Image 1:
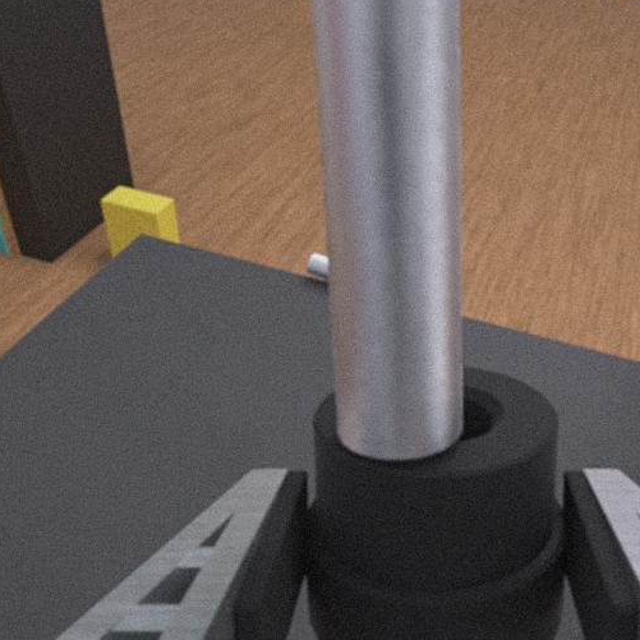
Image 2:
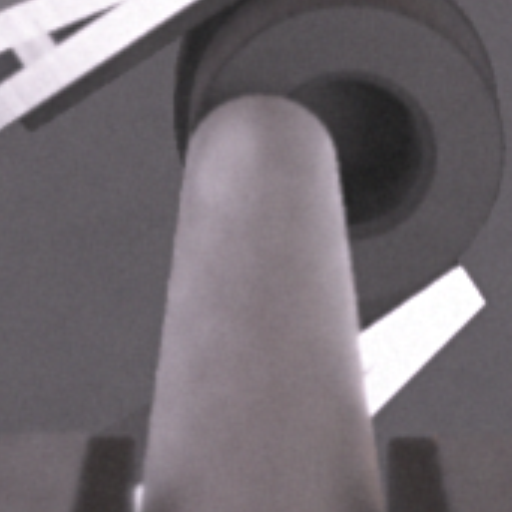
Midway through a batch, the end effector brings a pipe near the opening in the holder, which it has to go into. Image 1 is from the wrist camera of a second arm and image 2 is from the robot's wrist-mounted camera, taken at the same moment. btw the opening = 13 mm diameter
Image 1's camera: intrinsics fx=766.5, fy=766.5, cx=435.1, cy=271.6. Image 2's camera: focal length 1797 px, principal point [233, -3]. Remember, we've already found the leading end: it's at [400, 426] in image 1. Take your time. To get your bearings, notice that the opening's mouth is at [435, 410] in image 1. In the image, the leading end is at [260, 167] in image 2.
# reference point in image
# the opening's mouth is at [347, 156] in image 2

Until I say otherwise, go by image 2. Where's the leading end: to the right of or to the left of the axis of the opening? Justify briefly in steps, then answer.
Leading end at [260, 167], opening at [347, 156]
Gap along the axis ≈ 1.3 mm
Pushed straight in, it lands at [260, 162]
Its miss has a component of 86.8 px to the left
Scale that way ≈ 11.88 px/mm
Offset = 86.8 / 11.88 = 7.3 mm
So: Left

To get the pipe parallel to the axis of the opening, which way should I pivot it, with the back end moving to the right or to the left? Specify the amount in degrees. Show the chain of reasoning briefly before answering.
Leading end at [260, 167]
50 mm back along its center line: [261, 439]
If it were straight, that would be at [290, 439]
The difference has a component of 29.1 px to the left
At about 17.76 px/mm, that's 29.1 / 17.76 = 1.6 mm
Its back end leans asin(1.6 / 50) = 2° that way, so its leading end points to the right
So: 2° right
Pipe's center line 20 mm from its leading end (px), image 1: [393, 235]
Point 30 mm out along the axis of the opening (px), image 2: [383, 289]
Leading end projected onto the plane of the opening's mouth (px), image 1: [400, 438]

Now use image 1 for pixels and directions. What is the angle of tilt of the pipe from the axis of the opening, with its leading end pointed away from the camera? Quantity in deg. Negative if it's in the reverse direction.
2
